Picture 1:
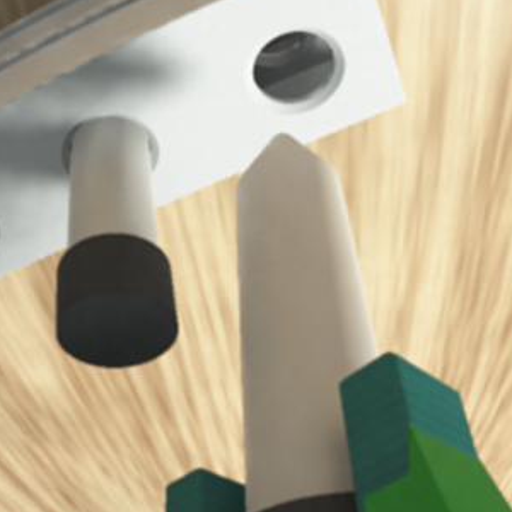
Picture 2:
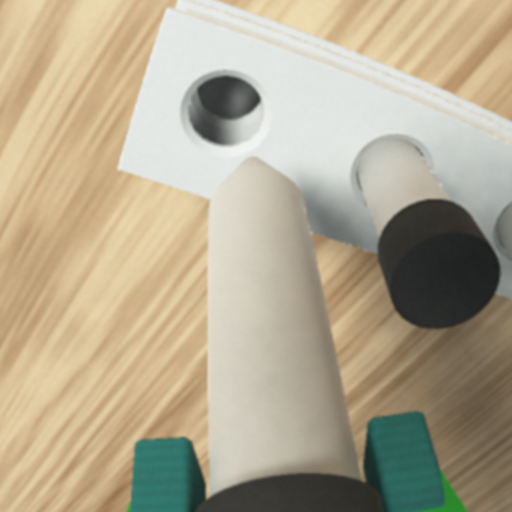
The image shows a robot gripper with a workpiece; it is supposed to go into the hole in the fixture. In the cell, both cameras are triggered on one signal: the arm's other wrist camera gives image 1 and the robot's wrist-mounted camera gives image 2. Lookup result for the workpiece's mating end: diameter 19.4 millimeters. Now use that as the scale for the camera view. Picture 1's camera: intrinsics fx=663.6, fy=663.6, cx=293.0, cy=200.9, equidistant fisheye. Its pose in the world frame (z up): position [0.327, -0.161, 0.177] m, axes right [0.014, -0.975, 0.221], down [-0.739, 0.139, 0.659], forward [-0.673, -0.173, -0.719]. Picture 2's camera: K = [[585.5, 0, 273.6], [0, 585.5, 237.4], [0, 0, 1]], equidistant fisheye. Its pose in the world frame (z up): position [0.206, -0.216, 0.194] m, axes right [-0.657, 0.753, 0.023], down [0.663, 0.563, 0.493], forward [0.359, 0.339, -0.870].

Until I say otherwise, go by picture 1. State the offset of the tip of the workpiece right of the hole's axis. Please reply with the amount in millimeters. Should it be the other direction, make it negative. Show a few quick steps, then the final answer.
Tip at [282, 142], hole at [295, 72]
Gap along the axis ≈ 24.3 mm
Pushed straight in, it lands at [260, 80]
Its miss has a component of 35.9 px left
Scale that way ≈ 4.29 px/mm
Offset = 35.9 / 4.29 = 8.4 mm
Final answer: -8.4

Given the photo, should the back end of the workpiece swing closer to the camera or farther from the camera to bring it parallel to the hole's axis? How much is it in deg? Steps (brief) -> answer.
If it were straight, the workpiece would be seen about 39° from end-on
It's seen about 33° from end-on
Its back end leans 39 - 33 = 6° closer to the camera, so its tip points farther from the camera
Final answer: 6 degrees farther

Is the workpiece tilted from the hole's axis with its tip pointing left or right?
Right
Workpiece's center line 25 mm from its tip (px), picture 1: [291, 220]
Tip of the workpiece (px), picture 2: [252, 165]
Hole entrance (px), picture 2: [225, 114]
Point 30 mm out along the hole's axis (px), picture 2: [218, 156]
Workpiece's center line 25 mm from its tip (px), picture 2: [259, 232]
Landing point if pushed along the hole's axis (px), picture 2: [253, 130]
